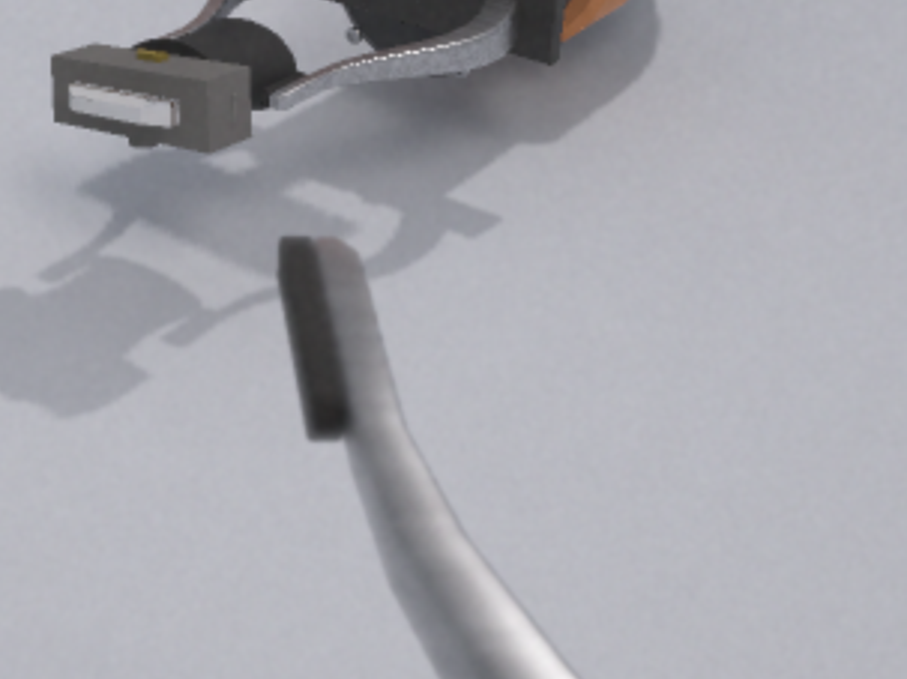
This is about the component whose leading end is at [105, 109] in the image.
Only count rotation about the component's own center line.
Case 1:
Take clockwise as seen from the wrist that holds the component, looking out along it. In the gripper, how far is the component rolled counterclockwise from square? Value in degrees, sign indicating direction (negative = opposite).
-10
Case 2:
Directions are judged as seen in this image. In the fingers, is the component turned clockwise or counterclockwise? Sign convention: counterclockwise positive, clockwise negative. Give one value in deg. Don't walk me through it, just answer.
10
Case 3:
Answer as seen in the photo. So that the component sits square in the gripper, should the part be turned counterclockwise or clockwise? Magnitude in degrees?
Clockwise, 10°
